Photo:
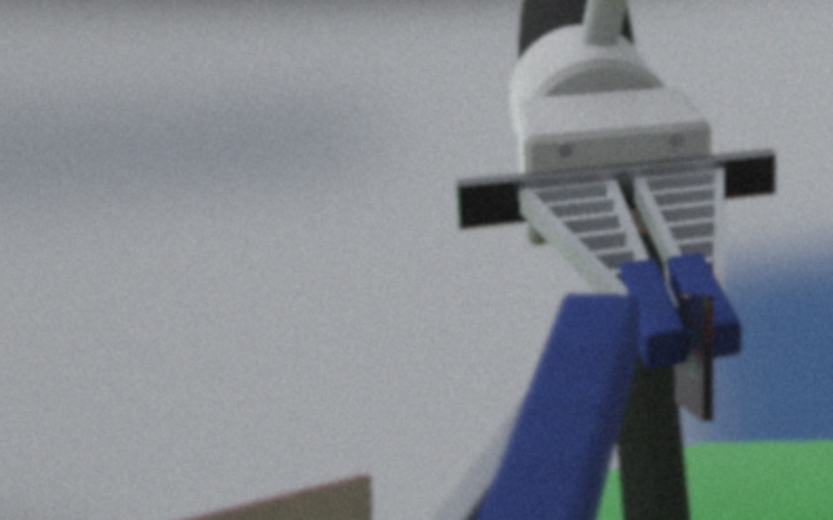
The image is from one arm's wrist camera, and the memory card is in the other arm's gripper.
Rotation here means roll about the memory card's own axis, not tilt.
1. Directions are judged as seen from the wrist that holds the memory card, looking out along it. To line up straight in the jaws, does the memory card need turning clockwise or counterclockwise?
clockwise

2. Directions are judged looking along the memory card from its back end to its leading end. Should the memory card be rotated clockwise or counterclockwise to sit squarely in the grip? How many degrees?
6° clockwise
